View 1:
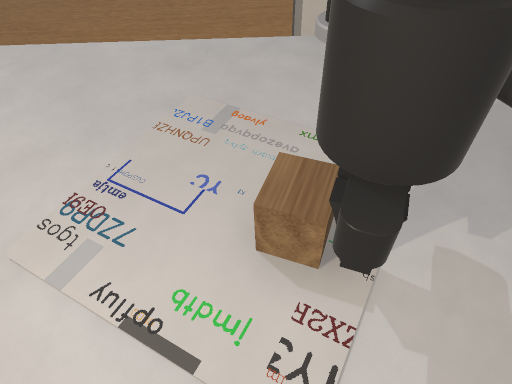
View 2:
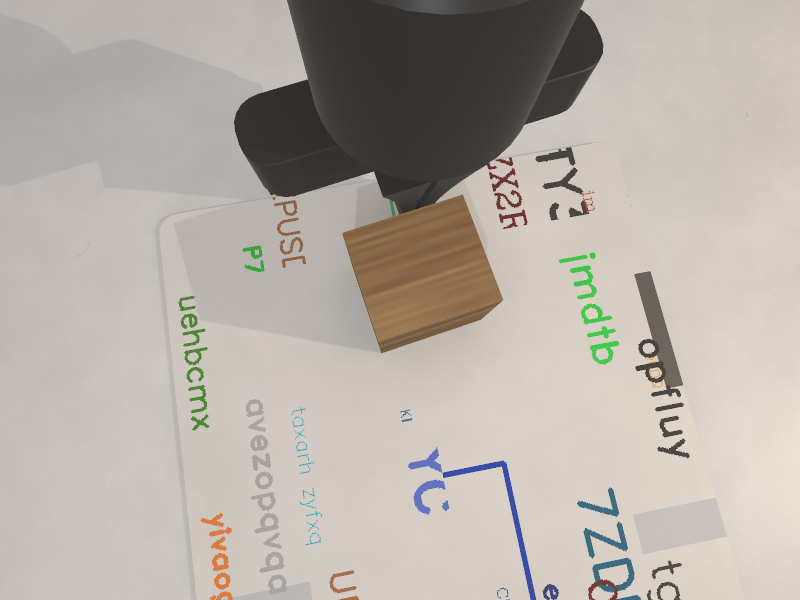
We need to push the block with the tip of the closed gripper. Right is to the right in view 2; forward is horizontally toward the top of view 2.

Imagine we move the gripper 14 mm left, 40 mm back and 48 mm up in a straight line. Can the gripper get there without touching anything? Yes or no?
No
